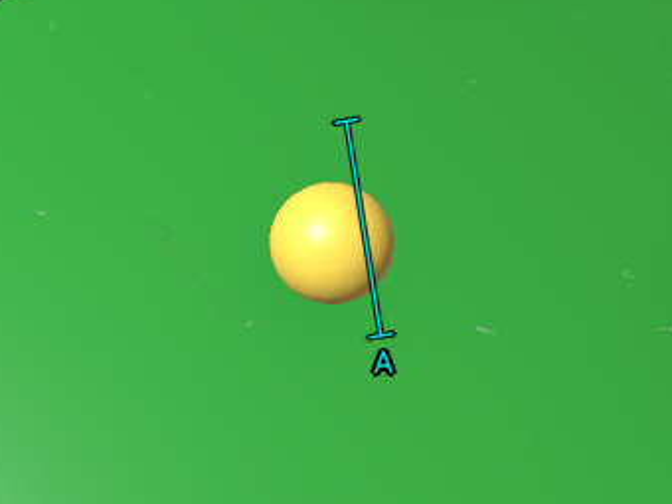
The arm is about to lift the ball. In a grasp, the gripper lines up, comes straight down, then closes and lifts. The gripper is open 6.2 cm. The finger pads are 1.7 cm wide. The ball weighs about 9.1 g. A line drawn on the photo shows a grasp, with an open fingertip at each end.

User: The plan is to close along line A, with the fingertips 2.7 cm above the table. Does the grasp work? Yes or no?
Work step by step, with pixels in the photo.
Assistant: Open fingertips: [380, 335] and [346, 121]
Way in: clear.
The fingers overlap it by 0.4 cm from their tips.
They meet a corner or a slope.
That's too steep for friction to hold.
Answer: No
